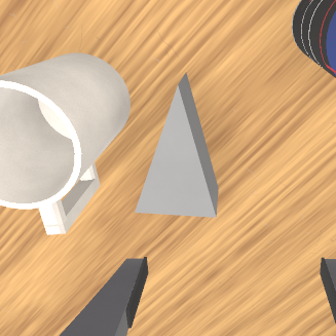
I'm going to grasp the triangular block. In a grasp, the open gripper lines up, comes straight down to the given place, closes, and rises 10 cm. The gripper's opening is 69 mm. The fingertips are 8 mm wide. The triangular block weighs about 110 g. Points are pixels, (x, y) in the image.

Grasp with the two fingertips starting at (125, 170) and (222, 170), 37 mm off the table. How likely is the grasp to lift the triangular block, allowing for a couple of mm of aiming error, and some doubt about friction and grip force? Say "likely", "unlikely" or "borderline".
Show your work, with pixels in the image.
Way in: clear.
The fingers overlap it by 5 mm from their tips.
Width at the pads: 41 mm
Once gripped, the pads press on it about 15° from head-on.
Weight: about 110 g
Center of mass: (180, 162), 1 mm horizontally from the middle of where it's gripped
The pads can hold that.
Answer: likely
